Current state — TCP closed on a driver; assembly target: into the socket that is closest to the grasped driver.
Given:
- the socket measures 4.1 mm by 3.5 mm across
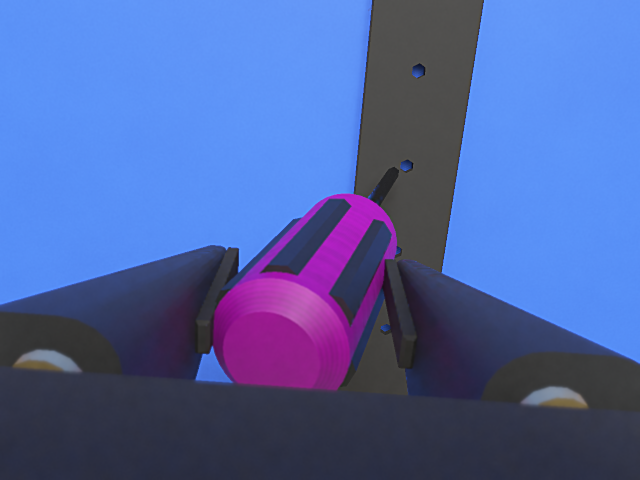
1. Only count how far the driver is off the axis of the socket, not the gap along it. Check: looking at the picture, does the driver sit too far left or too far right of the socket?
Too far left
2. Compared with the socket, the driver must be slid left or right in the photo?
Right
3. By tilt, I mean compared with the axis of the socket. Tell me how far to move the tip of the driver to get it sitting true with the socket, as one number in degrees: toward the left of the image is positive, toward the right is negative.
14°
